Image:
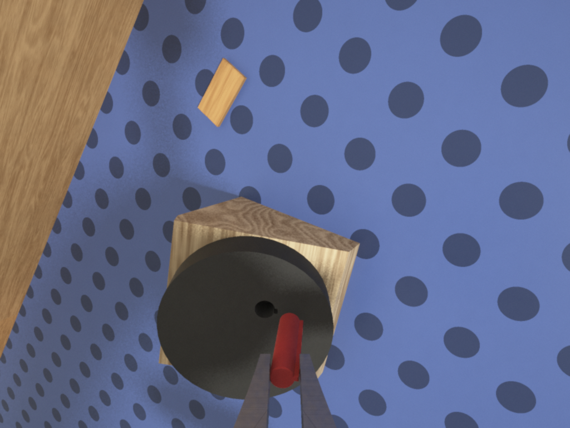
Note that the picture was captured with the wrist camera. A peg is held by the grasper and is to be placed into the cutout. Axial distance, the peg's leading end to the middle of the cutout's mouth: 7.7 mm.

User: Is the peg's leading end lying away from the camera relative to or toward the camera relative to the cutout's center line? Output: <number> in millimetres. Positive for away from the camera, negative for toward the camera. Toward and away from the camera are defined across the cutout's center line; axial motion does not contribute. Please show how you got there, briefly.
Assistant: Tip at (289, 321), cutout at (264, 309)
Gap along the axis ≈ 7.7 mm
Pushed straight in, it lands at (289, 311)
Its miss has a component of 1.7 px away from the camera
Scale that way ≈ 1.79 px/mm
Offset = 1.7 / 1.79 = 0.9 mm
Final answer: 0.9

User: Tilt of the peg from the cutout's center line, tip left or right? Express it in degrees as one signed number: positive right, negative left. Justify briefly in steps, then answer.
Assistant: Tip at (289, 321)
30 mm back along its center line: (283, 363)
If it were straight, that would be at (290, 367)
The difference has a component of 6.9 px left
At about 2.58 px/mm, that's 6.9 / 2.58 = 2.7 mm
Its tail end leans asin(2.7 / 30) = 5° that way, so its tip points right
Final answer: 5

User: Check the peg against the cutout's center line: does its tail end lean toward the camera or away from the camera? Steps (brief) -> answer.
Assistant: If it were straight, the peg would be seen about 35° from end-on
It's seen about 32° from end-on
Its tail end leans 35 - 32 = 3° toward the camera, so its tip points away from the camera
Final answer: Toward

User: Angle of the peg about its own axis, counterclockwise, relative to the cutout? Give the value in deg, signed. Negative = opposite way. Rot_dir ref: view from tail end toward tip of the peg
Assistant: 11
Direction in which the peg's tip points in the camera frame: [0.09, -0.28, 0.95]
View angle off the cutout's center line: 34°
